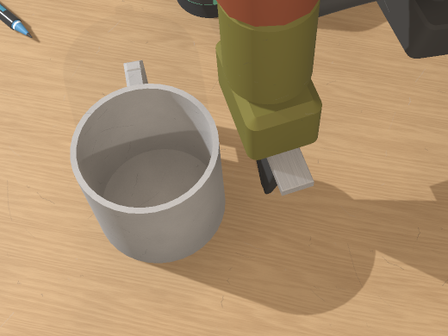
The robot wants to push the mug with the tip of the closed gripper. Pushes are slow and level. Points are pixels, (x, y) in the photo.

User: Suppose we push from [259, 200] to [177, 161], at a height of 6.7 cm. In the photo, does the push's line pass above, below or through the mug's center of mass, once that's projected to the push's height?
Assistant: Through it

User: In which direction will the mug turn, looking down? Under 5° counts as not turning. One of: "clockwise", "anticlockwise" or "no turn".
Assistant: no turn
